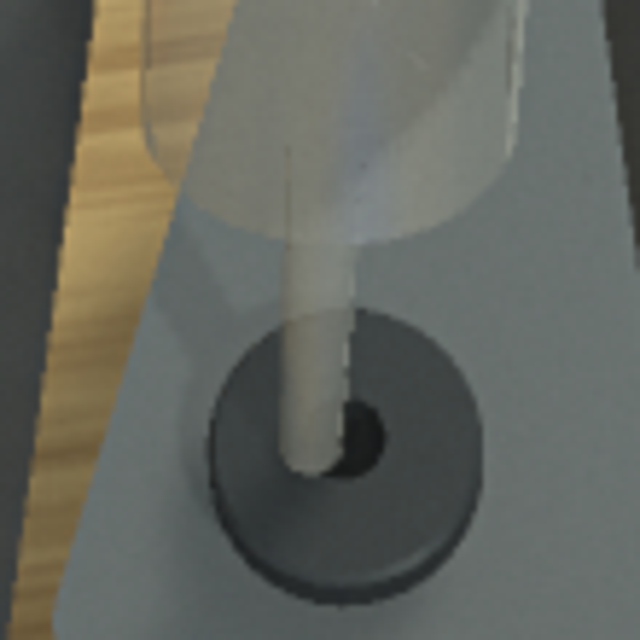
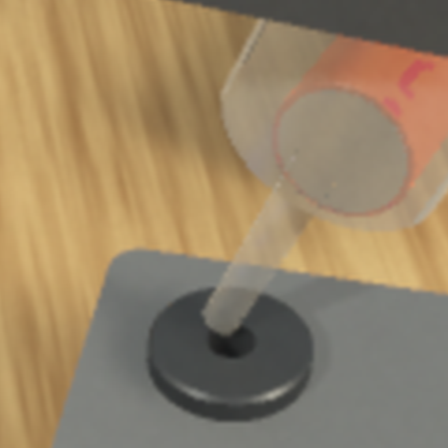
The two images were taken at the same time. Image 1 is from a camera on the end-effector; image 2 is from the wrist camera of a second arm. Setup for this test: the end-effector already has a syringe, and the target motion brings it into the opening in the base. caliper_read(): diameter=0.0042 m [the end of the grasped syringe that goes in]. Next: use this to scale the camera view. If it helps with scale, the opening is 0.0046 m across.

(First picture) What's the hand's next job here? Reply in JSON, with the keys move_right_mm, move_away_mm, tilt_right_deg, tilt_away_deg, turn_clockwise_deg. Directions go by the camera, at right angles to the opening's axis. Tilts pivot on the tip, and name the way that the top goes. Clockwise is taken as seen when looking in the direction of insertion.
{"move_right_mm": 1.9, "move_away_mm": 0.8, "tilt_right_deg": -5, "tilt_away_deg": -19, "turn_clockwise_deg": 0}
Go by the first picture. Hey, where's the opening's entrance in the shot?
[344, 437]
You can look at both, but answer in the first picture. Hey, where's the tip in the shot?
[310, 448]
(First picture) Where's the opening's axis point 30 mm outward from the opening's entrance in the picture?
[327, 134]
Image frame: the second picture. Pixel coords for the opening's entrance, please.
[231, 340]
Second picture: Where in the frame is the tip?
[220, 319]
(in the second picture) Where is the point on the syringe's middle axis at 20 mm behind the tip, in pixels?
[319, 162]
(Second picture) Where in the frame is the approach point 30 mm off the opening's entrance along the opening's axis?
[265, 56]
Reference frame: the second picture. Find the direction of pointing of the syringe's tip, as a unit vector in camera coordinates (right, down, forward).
[-0.30, 0.51, 0.81]
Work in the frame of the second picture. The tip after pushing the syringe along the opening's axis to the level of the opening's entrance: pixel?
[219, 326]
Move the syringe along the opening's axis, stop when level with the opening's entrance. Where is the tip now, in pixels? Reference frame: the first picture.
[310, 456]
